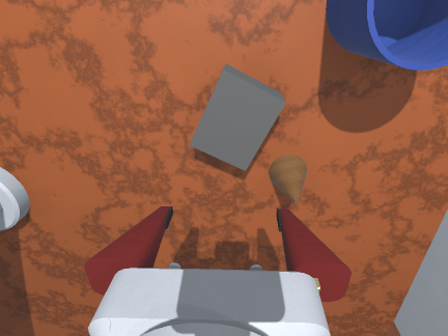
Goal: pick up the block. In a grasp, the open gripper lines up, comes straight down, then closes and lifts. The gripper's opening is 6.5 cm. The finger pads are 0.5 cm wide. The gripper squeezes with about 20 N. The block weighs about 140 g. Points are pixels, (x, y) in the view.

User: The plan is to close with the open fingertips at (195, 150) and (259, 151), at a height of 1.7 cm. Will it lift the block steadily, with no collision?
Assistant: No
